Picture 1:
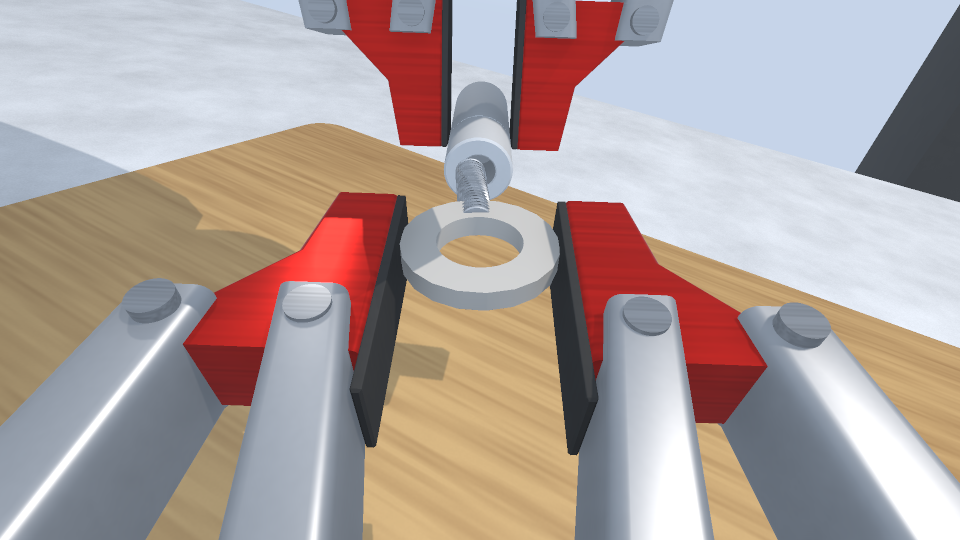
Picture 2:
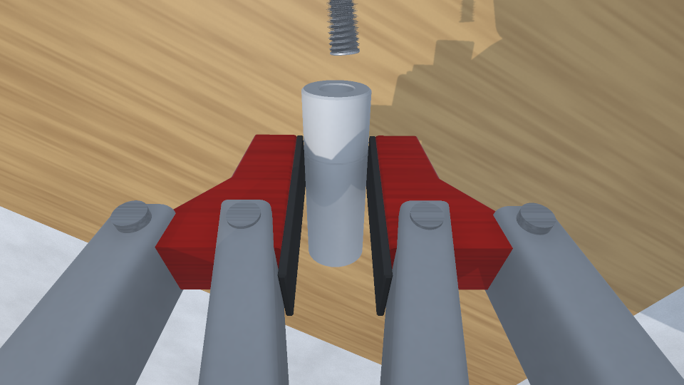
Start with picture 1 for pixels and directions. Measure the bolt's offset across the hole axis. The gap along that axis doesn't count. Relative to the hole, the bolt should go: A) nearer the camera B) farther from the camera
B
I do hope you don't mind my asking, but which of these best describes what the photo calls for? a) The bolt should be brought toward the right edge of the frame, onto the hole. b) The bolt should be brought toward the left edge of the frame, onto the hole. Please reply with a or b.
a
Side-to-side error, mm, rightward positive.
-1 mm
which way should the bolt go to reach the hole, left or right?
right
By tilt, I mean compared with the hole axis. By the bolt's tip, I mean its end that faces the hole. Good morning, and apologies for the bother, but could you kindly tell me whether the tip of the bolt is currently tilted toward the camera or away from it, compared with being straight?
Toward
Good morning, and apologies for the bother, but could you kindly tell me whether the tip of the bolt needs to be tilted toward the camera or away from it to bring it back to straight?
Away
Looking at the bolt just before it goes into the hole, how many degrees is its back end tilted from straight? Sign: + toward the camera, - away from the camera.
-2.6°
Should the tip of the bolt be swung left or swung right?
It should be swung right.
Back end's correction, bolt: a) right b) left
b
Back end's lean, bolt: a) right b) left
a
